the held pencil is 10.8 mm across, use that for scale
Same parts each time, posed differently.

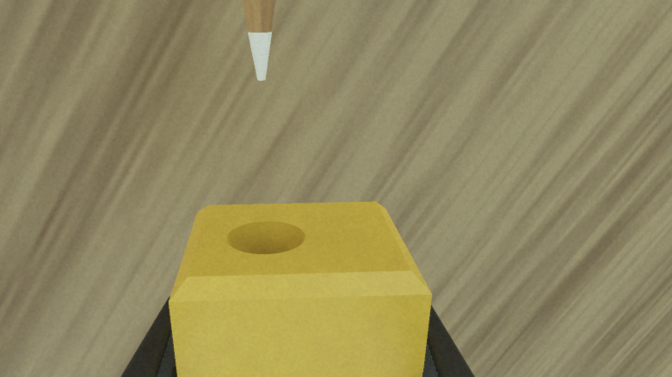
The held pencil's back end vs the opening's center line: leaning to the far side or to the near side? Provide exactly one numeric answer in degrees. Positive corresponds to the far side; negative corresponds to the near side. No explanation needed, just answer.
0

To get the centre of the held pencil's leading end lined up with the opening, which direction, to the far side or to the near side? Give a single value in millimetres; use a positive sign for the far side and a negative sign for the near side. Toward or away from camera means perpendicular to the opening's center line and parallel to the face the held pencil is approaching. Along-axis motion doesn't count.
-6.4

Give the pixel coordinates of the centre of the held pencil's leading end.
(261, 79)

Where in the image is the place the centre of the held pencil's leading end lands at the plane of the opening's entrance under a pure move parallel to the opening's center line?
(265, 219)

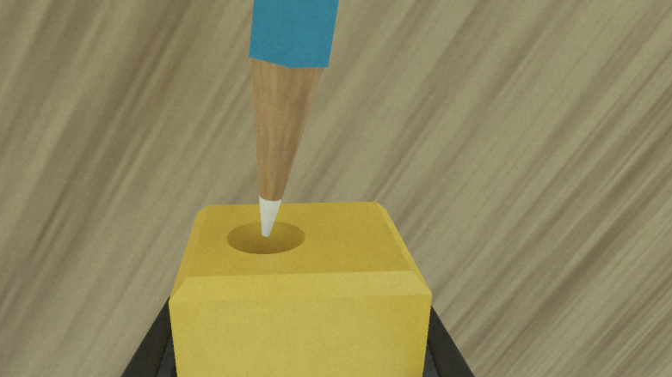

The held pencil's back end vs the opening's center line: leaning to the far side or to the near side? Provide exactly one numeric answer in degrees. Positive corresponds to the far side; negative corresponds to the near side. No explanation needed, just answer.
-6

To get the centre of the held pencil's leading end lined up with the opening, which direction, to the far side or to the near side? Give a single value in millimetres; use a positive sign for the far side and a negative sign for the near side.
-0.2

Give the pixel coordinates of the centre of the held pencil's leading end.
(265, 234)

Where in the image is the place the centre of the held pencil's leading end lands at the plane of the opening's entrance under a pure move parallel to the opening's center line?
(265, 236)

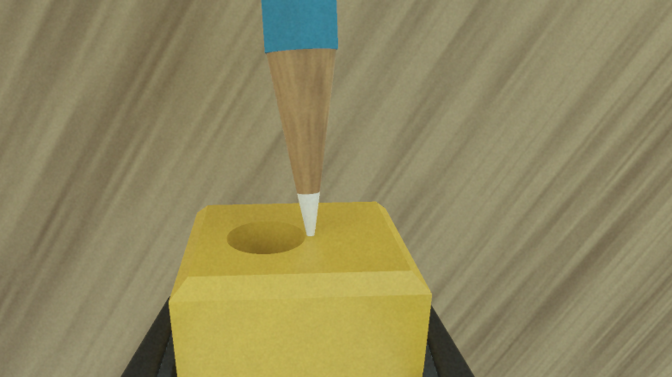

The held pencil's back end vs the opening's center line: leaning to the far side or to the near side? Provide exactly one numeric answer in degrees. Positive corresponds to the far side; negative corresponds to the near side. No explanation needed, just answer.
10

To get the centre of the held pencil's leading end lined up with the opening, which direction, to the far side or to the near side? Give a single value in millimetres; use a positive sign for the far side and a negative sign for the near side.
0.2

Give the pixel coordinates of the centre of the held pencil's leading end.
(310, 235)

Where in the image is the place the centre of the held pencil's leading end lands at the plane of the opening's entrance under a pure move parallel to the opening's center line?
(310, 236)

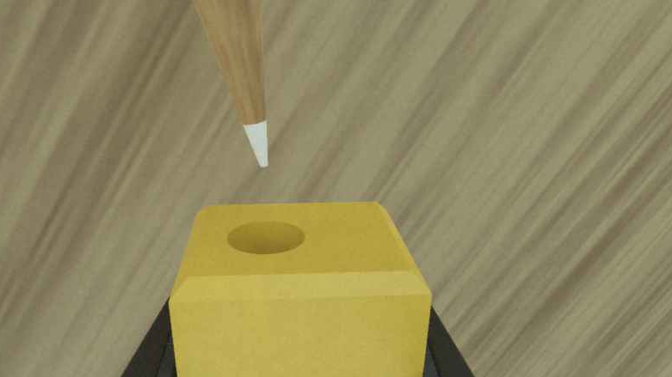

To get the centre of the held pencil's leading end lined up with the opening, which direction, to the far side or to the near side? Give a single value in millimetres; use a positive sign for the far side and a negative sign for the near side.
-1.7

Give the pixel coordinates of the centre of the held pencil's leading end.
(264, 165)

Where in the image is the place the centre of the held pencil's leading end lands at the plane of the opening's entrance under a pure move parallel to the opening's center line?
(266, 231)

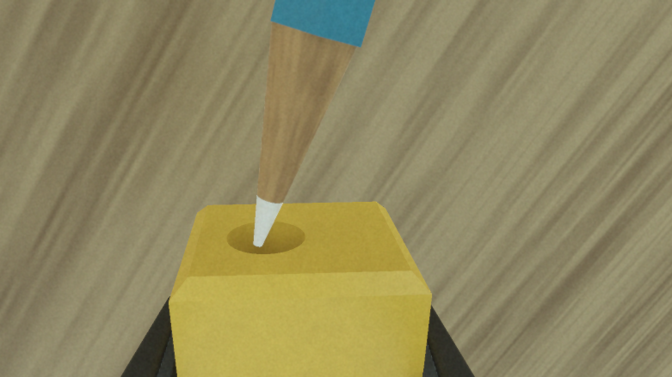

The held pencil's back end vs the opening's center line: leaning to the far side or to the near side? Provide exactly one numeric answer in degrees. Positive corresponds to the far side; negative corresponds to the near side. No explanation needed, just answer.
0

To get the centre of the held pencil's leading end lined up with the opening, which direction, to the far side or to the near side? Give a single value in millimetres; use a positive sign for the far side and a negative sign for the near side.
11.3

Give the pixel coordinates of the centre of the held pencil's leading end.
(257, 244)

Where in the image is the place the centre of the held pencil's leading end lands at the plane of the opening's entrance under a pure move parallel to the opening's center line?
(258, 274)
